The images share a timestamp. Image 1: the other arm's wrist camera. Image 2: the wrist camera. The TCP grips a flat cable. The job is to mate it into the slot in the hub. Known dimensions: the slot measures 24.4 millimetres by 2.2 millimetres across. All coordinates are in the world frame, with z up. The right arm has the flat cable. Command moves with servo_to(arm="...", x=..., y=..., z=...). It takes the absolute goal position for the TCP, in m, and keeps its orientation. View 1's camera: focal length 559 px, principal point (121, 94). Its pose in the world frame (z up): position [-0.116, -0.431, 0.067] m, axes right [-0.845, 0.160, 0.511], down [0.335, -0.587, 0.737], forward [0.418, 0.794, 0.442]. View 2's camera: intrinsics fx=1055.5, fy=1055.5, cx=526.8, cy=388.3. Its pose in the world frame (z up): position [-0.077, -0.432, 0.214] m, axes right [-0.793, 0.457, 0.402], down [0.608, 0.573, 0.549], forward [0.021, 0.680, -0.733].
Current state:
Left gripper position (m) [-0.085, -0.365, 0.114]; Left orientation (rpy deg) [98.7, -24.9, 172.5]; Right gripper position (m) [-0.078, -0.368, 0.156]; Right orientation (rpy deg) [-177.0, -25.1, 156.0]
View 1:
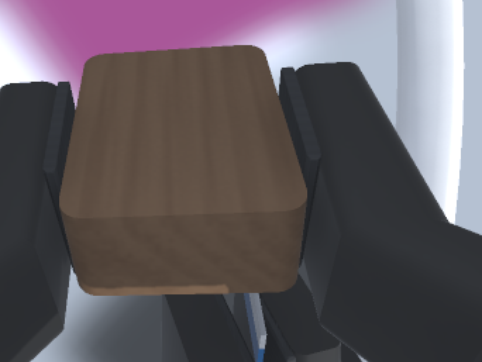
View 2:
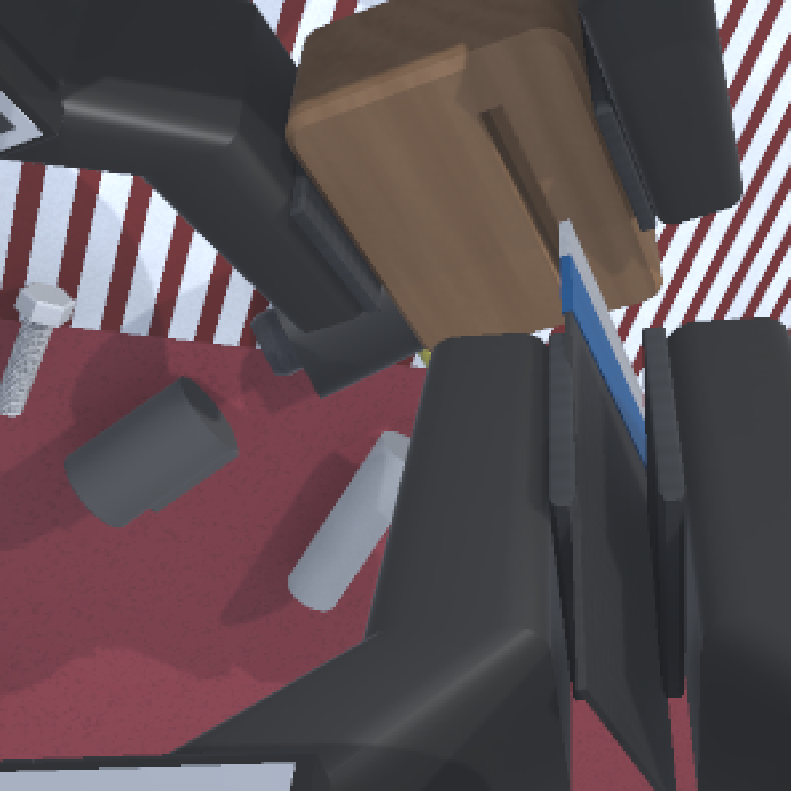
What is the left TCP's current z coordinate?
0.114

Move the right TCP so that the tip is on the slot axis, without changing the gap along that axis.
servo_to(arm="right", x=-0.072, y=-0.368, z=0.153)
